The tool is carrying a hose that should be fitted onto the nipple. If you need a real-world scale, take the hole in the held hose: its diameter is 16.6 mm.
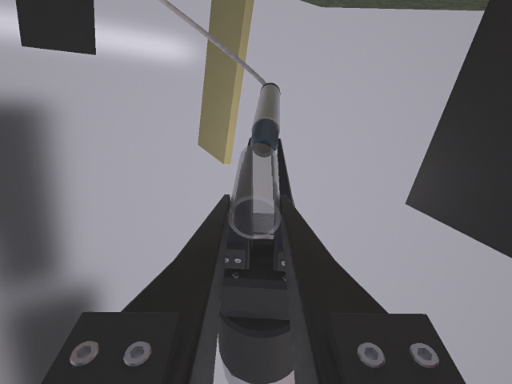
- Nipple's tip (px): (263, 147)
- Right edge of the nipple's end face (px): (275, 148)
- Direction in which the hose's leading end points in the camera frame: [0.04, -0.49, 0.87]
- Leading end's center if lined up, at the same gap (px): (262, 159)
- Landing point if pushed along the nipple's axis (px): (260, 148)
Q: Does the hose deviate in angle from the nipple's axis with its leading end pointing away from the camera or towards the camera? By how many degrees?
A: 0 degrees
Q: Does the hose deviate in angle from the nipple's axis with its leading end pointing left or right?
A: Left
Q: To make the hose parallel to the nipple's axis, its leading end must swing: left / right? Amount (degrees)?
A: Right, 2 degrees
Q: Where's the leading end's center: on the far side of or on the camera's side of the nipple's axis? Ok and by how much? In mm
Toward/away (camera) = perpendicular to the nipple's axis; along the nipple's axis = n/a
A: Far side, 0.9 mm
